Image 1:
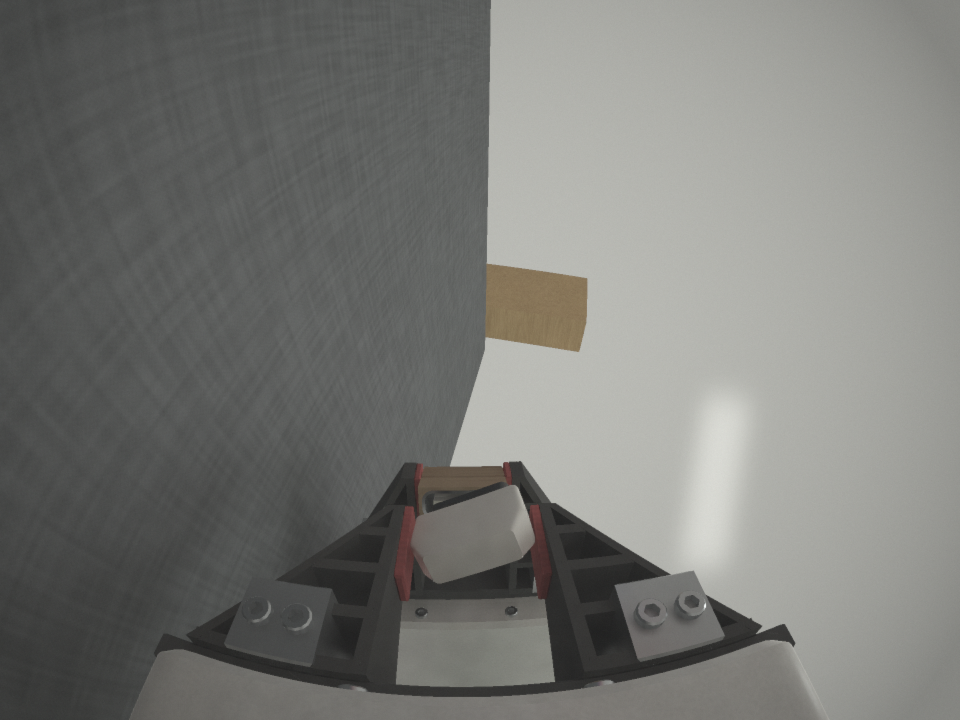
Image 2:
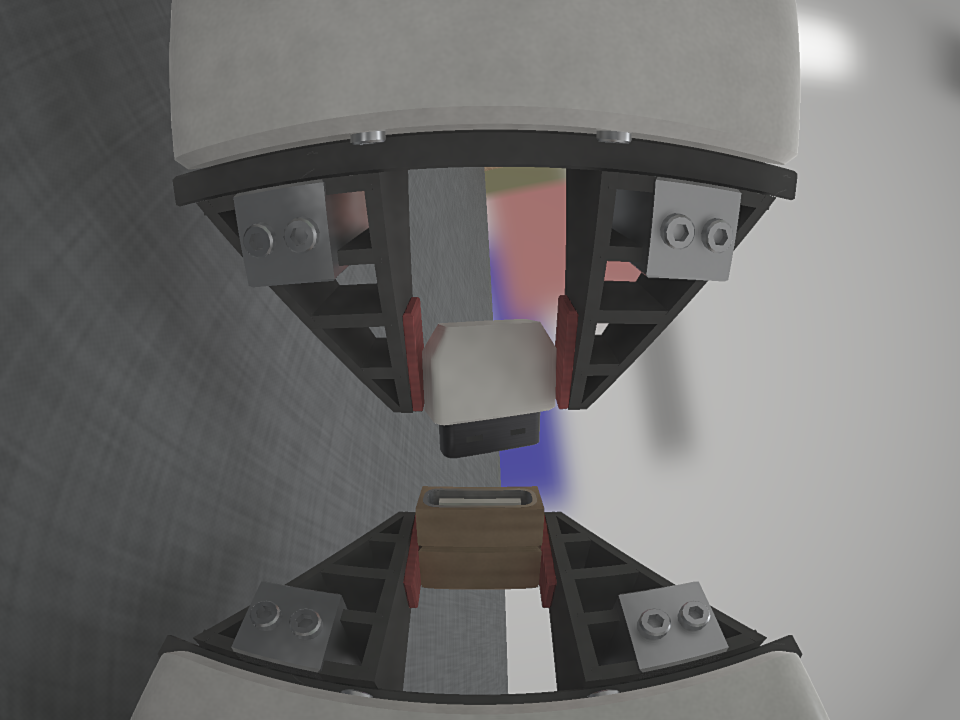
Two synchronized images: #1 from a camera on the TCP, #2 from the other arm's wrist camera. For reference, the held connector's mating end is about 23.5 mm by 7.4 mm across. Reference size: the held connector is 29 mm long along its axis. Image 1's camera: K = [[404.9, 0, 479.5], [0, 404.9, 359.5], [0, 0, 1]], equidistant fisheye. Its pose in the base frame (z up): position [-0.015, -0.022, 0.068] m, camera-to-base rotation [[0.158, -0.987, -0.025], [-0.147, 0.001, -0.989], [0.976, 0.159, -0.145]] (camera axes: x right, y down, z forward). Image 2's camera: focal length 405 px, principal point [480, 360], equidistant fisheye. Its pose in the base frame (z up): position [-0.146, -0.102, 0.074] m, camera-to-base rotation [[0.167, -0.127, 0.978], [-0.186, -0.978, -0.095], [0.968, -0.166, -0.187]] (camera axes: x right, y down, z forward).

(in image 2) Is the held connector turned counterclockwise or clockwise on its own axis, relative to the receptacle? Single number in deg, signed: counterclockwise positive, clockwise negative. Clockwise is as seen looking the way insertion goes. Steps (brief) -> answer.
Across its leading end, its midline runs from [441, 453] to [535, 438]
Matched to the receptacle, that would run from [440, 446] to [541, 444]
So it's rolled about 20° counterclockwise
=> 20

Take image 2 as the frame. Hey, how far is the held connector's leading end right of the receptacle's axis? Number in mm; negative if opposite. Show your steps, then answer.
Leading end at [490, 446], receptacle at [479, 497]
Gap along the axis ≈ 11.0 mm
Pushed straight in, it lands at [490, 488]
Its miss has a component of 10.4 px right
Scale that way ≈ 4.27 px/mm
Offset = 10.4 / 4.27 = 2.4 mm
=> 2.4

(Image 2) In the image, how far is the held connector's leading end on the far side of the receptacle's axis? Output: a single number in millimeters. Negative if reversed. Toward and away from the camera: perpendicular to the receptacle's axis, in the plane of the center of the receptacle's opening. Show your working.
Image 2: leading end at [490, 446], receptacle at [479, 497]
Image 1: leading end at [471, 503], receptacle at [463, 504]
Let g be the gap along the axis, d the offset away from image 2's camera, and s the offset to the right in image 2
s ≈ 2.4 mm
In image 2 it looks 12.0 mm out along the axis: 0.89 g + 0.45 d - 0.01 s = 12.0
In image 1 it looks -0.4 mm out along the axis: 0.38 g - 0.93 d = -0.4
Solving: g = 11.0 mm, d = 4.9 mm
=> 4.9

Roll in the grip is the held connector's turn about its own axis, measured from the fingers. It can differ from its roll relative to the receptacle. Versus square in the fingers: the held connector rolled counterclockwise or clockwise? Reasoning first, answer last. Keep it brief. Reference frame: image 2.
Across its leading end, its midline runs from [441, 453] to [535, 438]
Square in the fingers, that would run from [440, 446] to [541, 444]
So it's rolled about 20° counterclockwise
=> counterclockwise

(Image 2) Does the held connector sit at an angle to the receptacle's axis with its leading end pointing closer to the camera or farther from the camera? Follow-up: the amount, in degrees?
farther, 4°

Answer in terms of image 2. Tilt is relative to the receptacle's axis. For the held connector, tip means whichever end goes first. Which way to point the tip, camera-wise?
Toward the camera.

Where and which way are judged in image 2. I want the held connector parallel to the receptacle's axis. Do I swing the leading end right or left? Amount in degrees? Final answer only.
left, 1°

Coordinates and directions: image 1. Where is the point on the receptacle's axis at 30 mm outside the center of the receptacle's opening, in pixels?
[463, 549]

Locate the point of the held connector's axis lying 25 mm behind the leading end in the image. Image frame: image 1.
[472, 550]

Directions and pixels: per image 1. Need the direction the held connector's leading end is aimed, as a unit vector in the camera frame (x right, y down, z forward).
[-0.03, -0.10, 0.99]

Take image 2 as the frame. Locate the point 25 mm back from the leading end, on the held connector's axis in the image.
[489, 338]

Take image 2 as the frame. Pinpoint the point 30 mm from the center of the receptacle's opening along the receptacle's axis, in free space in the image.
[479, 368]

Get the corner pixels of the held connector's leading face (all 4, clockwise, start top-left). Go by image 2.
[437, 447], [528, 433], [543, 443], [446, 460]

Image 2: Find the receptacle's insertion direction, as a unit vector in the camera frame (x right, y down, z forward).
[0.00, 0.99, 0.13]

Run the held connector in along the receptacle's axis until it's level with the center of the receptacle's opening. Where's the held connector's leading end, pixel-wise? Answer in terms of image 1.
[471, 490]

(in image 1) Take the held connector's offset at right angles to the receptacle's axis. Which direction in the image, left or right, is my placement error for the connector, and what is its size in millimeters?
Right, 2.6 mm
